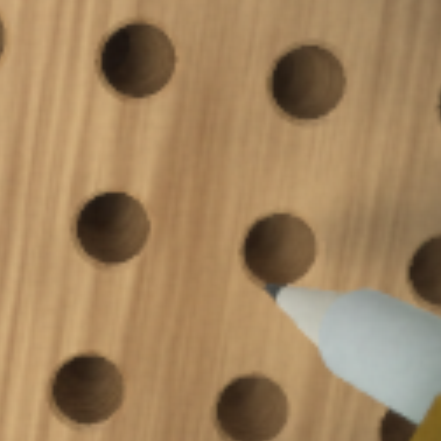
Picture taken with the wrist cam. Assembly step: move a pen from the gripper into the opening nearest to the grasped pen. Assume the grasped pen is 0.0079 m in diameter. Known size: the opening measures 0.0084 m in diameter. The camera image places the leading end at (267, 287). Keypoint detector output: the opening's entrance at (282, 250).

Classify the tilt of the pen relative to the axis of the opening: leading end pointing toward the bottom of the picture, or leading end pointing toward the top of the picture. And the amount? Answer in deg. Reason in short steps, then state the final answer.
Leading end at (267, 287)
20 mm back along its center line: (372, 340)
If it were straight, that would be at (335, 353)
The difference has a component of 11.1 px toward the top of the picture
At about 11.98 px/mm, that's 11.1 / 11.98 = 0.9 mm
Its tail end leans asin(0.9 / 20) = 3° that way, so its leading end points toward the bottom of the picture
Final answer: 3° down
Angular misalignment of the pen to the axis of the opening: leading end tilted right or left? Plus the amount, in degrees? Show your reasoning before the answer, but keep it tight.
Leading end at (267, 287)
20 mm back along its center line: (372, 340)
If it were straight, that would be at (335, 353)
The difference has a component of 37.8 px right
At about 12.35 px/mm, that's 37.8 / 12.35 = 3.1 mm
Its tail end leans asin(3.1 / 20) = 9° that way, so its leading end points left
Final answer: 9° left
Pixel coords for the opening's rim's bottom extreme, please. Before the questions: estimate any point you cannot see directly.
(280, 287)
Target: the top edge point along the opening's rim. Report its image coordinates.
(283, 214)
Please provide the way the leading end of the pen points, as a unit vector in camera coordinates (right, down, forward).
[-0.15, -0.07, 0.99]
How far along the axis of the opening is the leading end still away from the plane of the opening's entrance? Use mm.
17.2 mm
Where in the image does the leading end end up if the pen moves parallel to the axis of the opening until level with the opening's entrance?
(226, 247)
